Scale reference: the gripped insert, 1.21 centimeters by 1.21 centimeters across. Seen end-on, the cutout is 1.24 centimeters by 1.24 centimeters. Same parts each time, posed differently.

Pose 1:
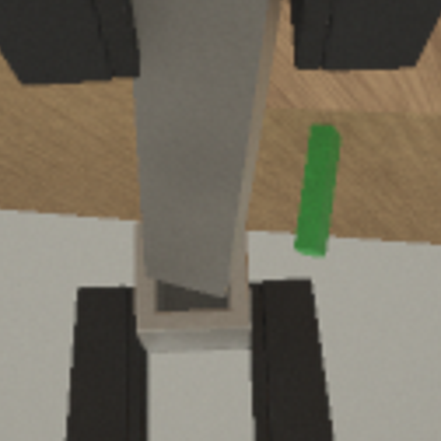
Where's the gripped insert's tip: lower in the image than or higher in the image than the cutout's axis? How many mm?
lower, 2 mm

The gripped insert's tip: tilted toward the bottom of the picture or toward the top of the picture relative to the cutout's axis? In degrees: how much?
down, 8°
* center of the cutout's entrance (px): (191, 274)
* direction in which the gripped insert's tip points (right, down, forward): [-0.03, 0.46, 0.89]

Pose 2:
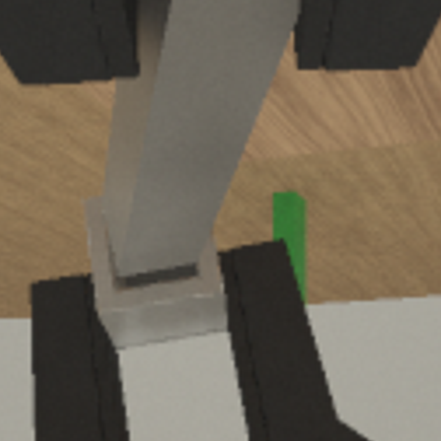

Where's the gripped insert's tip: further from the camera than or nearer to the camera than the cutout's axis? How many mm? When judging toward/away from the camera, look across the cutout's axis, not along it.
0 mm
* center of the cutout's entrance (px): (151, 243)
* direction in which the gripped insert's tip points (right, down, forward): [-0.14, 0.41, 0.90]

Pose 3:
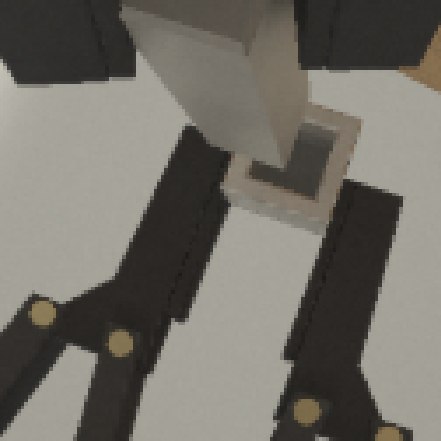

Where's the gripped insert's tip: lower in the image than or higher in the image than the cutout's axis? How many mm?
higher, 2 mm

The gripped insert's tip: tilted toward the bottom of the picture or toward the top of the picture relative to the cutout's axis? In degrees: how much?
up, 2°
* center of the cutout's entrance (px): (292, 153)
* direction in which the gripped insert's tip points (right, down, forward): [0.12, 0.12, 0.98]

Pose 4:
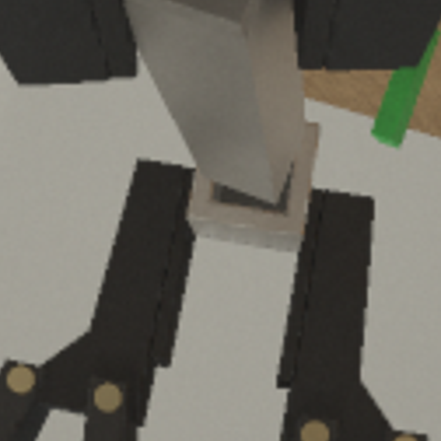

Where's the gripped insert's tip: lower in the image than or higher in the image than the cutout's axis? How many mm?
0 mm

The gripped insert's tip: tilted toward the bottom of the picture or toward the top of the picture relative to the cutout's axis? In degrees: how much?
down, 1°
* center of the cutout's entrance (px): (254, 169)
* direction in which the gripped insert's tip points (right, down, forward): [0.11, 0.21, 0.97]

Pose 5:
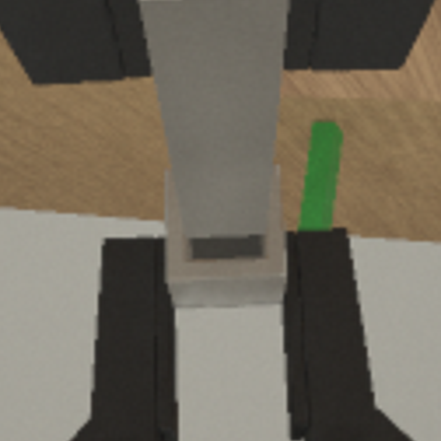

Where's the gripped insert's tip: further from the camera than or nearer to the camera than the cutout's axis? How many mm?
0 mm

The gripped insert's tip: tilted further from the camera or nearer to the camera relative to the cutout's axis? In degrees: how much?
further, 1°
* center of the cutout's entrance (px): (224, 220)
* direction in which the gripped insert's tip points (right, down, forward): [0.03, 0.33, 0.94]

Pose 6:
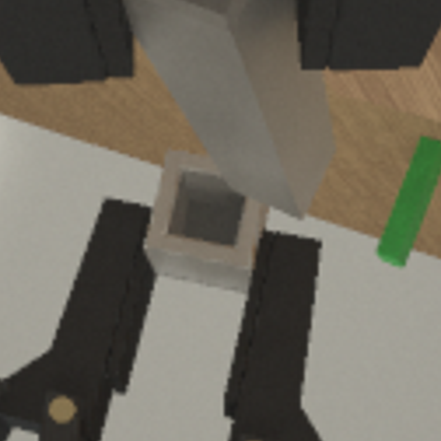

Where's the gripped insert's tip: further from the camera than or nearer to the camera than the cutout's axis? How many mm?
nearer, 3 mm

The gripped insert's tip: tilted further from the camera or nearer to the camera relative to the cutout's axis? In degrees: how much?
further, 4°
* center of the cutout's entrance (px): (208, 206)
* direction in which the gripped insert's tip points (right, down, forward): [0.18, 0.25, 0.95]

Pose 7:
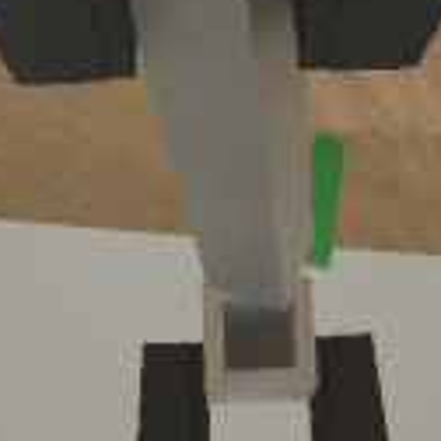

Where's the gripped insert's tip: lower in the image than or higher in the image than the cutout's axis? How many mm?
higher, 5 mm

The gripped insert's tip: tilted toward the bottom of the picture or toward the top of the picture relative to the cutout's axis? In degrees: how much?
down, 9°
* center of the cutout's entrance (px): (259, 332)
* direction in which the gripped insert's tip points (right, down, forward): [0.12, 0.49, 0.86]

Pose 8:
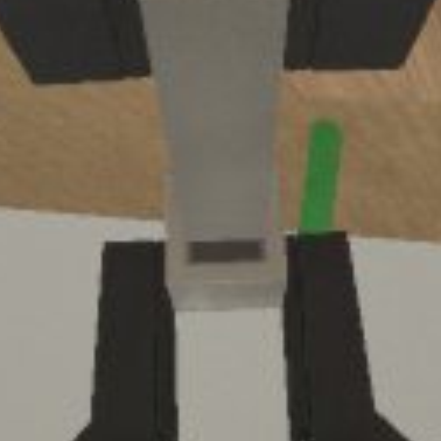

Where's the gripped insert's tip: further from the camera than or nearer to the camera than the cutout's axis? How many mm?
0 mm

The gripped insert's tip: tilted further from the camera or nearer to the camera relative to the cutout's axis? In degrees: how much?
0°
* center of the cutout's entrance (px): (224, 224)
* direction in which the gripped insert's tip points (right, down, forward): [0.03, 0.34, 0.94]
